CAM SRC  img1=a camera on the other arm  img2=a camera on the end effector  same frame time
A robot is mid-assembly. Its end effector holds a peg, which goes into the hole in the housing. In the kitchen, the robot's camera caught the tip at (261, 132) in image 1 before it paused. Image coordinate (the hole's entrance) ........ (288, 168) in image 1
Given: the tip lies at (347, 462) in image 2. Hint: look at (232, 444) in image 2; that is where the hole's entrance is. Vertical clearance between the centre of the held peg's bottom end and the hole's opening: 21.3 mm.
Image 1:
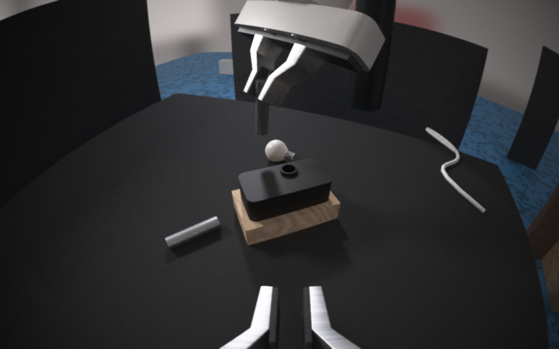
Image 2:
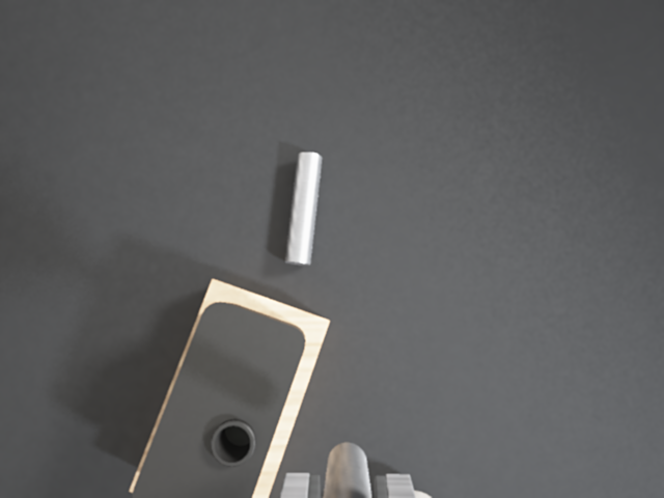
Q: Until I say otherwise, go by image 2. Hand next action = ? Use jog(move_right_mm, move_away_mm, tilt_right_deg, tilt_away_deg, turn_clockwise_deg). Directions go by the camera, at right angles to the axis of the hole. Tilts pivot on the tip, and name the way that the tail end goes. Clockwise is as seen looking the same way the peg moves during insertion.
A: jog(-37.7, 5.7, 5, 0, 0)

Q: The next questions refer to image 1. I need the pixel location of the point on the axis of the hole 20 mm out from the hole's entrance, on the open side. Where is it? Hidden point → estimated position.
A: (289, 149)

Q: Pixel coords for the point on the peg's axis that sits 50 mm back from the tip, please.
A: (263, 82)

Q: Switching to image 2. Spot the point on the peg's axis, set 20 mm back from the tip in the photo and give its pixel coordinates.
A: (347, 489)

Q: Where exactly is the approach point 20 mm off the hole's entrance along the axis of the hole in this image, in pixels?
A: (221, 464)

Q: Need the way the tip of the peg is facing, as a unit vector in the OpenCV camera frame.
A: [0.04, 0.13, 0.99]

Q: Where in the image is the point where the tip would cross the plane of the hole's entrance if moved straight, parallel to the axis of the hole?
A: (341, 441)

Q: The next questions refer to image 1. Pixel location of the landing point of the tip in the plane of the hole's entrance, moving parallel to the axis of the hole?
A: (262, 151)

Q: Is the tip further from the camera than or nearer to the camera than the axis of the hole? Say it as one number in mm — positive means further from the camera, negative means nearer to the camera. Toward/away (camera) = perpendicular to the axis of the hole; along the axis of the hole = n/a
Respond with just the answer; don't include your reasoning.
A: 30

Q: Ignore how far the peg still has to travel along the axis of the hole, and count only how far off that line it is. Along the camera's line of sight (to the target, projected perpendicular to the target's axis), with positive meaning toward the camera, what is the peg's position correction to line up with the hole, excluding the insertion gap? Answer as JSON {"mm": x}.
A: {"mm": 30}
